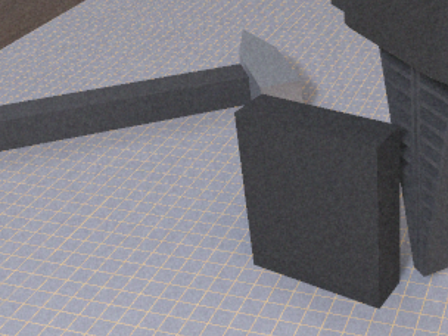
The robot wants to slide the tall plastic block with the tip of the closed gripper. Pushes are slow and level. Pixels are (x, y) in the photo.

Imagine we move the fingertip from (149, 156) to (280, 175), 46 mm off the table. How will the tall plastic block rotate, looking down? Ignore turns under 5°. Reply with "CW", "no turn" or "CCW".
no turn
